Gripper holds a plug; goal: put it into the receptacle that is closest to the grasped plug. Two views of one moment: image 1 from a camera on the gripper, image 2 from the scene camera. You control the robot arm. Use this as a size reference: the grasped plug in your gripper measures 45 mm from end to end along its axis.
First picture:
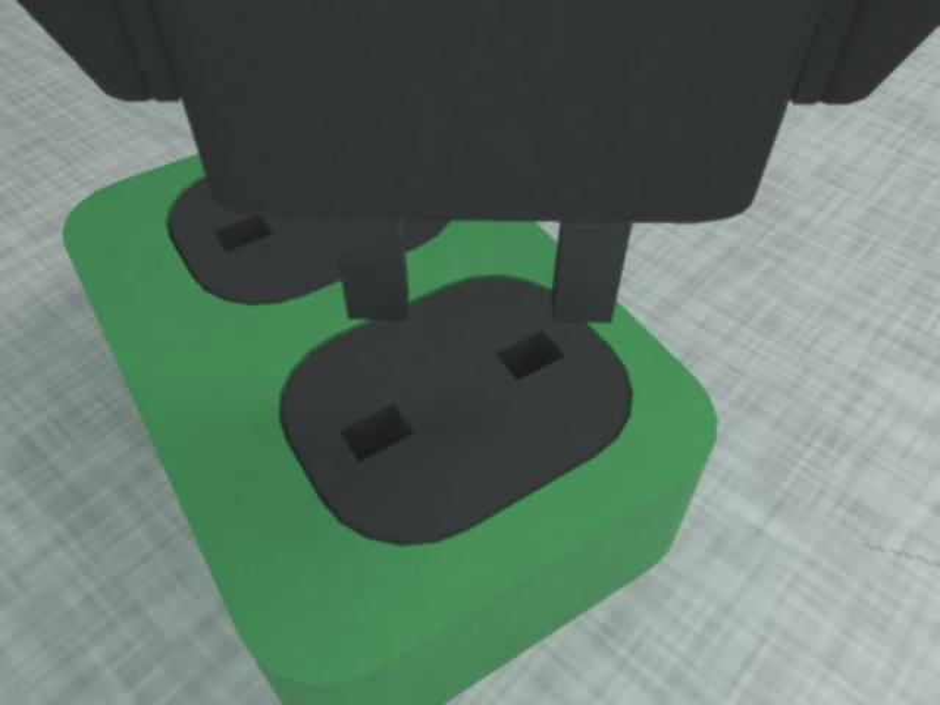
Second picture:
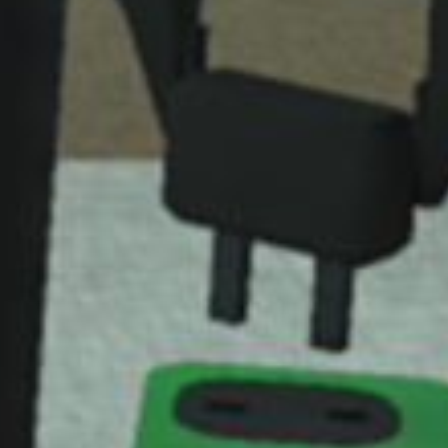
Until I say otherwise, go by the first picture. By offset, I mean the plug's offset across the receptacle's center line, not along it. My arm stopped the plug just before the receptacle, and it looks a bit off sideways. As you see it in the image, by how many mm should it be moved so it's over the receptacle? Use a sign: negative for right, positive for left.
+2.8 mm

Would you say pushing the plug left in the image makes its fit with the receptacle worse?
No

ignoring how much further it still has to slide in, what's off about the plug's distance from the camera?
it's too far

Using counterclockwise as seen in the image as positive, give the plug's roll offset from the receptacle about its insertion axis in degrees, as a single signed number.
-33
